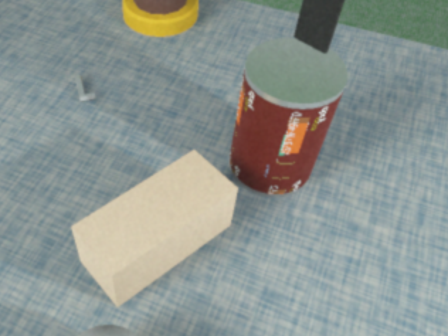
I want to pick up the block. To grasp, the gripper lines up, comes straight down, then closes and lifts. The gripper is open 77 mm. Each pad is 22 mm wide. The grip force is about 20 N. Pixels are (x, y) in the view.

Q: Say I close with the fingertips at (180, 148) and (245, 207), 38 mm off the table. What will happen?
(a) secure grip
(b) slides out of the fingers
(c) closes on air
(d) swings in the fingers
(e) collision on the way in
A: a
